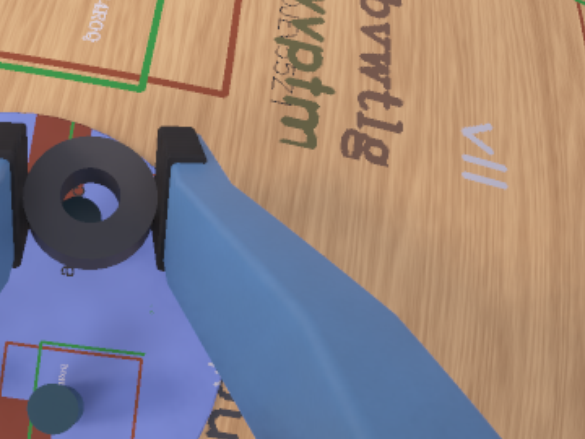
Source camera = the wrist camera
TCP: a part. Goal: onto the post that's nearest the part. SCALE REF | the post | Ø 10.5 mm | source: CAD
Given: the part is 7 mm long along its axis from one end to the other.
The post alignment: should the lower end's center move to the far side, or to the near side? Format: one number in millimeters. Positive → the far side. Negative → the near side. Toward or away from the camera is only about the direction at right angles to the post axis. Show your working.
Lower end at (90, 209), post at (77, 219)
Gap along the axis ≈ 8.0 mm
Pushed straight on, it lands at (91, 220)
Its miss has a component of 2.2 px to the near side
Scale that way ≈ 4.5 px/mm
Offset = 2.2 / 4.5 = 0.5 mm
Final answer: 0.5
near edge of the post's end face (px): (80, 243)
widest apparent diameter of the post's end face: 49 px
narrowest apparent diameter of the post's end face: 47 px
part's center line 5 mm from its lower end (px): (90, 198)
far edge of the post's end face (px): (74, 196)
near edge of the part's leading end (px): (99, 269)
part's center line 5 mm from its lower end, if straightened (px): (89, 201)
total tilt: 6 deg
